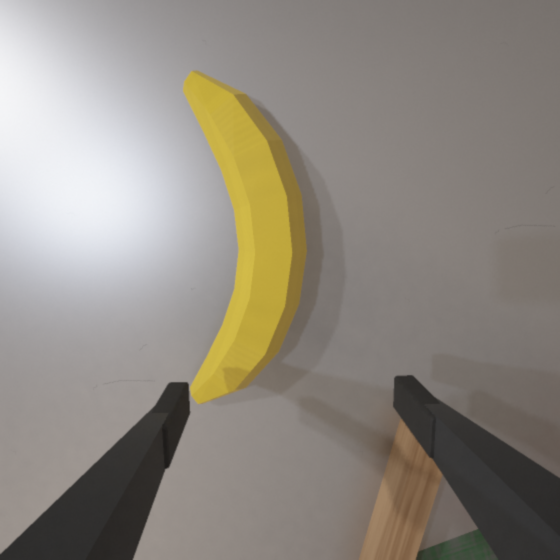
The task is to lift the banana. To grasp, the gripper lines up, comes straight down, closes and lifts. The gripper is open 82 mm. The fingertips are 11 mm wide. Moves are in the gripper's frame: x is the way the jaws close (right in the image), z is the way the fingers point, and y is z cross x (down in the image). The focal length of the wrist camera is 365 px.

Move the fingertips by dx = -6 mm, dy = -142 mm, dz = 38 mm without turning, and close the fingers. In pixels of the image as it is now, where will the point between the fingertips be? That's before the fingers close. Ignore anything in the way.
(270, 55)

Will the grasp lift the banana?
No.

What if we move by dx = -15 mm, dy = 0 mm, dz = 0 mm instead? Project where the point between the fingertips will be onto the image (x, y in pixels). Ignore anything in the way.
(255, 396)

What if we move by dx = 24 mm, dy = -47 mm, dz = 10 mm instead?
(347, 274)
